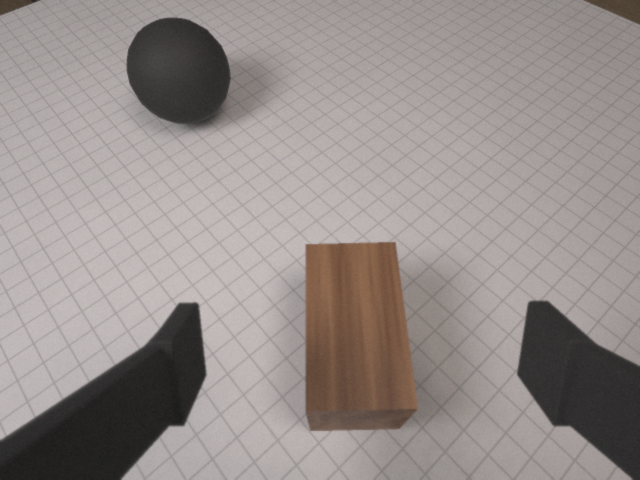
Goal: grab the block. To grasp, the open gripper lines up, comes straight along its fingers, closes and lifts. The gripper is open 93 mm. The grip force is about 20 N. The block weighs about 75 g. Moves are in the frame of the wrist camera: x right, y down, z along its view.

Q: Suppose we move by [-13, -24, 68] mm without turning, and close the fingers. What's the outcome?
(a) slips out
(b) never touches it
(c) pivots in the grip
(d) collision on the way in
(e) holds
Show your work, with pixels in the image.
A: Open fingertips: [215, 251] and [420, 250]
Their height above the table: 37 mm
Way in: clear.
The fingers overlap it by 26 mm from their tips.
Width at the pads: 41 mm
Once gripped, the pads press on it about 5° from head-on.
Weight: about 75 g
Center of mass: [352, 337]
The pads can hold that.
Answer: e

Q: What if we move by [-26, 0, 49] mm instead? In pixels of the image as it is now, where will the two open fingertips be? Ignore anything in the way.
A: [173, 311] and [400, 310]

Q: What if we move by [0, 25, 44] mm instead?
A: [234, 375] and [468, 374]

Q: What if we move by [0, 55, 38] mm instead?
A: [230, 459] and [474, 459]

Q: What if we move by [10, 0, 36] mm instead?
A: [256, 317] and [502, 316]

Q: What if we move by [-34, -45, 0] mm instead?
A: [87, 187] and [403, 185]

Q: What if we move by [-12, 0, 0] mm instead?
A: [164, 340] and [481, 339]

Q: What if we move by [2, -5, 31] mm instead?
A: [232, 305] and [487, 304]
